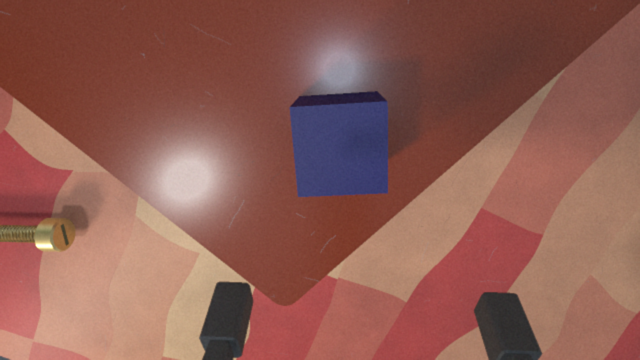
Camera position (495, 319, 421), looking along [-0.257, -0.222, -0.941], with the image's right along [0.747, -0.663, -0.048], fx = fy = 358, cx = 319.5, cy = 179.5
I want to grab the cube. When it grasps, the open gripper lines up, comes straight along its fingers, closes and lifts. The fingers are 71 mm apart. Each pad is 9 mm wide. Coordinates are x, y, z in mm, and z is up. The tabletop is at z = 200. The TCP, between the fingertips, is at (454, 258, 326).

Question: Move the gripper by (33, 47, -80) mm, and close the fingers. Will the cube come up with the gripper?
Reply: No.

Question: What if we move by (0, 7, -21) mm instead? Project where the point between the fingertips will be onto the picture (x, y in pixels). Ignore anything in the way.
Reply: (346, 247)

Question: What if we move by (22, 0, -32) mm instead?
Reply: (402, 212)

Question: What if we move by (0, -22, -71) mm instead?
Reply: (381, 235)
